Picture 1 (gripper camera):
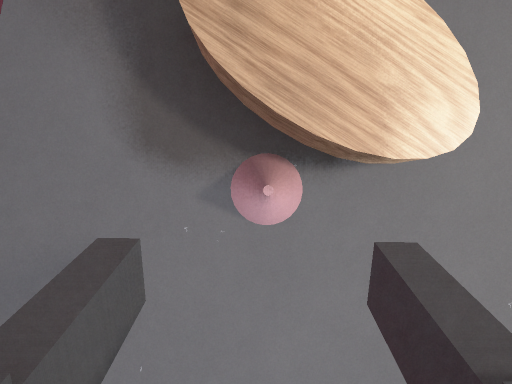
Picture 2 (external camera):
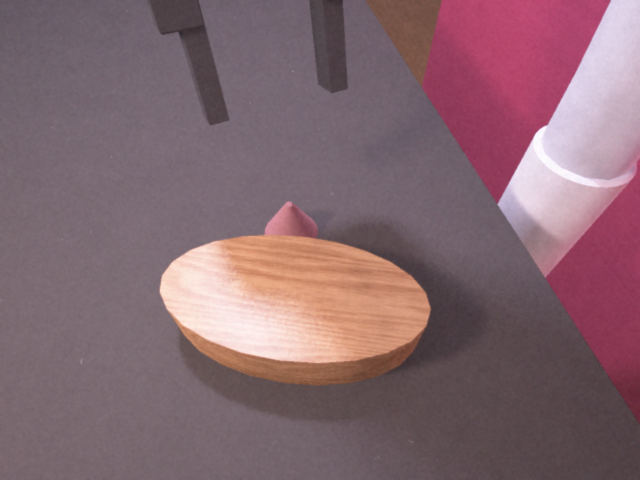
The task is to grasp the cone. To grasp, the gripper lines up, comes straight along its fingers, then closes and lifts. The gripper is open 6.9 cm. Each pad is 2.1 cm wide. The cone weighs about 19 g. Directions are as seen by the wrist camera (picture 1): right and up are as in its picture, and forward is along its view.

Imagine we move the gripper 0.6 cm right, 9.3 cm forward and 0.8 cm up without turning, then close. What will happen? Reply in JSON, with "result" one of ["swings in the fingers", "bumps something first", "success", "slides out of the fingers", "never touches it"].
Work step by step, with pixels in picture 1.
Open fingertips: (206, 219) and (326, 220)
Their height above the table: 1.6 cm
Way in: clear.
The fingers overlap it by 0.6 cm from their tips.
They meet a corner or a slope.
That's too steep for friction to hold.
Answer: {"result": "slides out of the fingers"}
